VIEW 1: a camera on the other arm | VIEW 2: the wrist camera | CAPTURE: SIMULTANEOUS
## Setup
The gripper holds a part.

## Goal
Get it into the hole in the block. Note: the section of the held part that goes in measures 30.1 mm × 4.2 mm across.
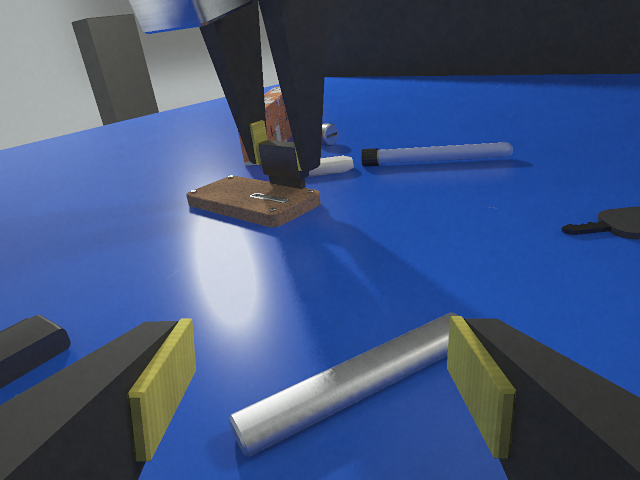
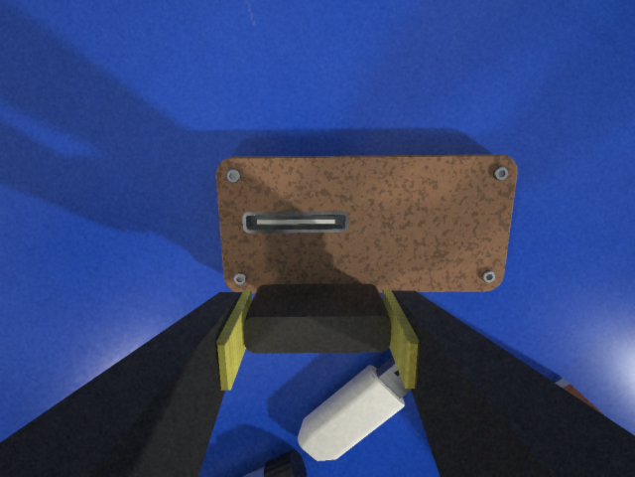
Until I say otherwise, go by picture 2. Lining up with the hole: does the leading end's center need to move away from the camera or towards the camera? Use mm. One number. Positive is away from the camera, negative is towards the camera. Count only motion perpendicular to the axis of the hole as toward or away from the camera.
-21
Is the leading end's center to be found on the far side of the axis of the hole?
Yes
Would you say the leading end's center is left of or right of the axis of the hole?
Right
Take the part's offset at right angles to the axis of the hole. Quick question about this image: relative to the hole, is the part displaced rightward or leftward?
It's displaced rightward.
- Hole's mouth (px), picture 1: (269, 198)
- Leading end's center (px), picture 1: (287, 185)
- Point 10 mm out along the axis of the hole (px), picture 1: (267, 182)
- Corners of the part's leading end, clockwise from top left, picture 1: (269, 183), (273, 181), (306, 187), (301, 189)
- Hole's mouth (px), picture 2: (295, 222)
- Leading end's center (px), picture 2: (317, 289)
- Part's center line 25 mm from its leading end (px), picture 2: (317, 329)
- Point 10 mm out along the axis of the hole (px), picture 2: (293, 229)
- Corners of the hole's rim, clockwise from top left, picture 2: (245, 215), (345, 214), (345, 229), (246, 230)
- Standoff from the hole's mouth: 0 mm
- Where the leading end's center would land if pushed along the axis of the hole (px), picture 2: (317, 289)
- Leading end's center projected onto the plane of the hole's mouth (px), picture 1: (287, 185)
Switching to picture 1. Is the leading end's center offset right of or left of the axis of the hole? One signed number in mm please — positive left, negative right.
-12
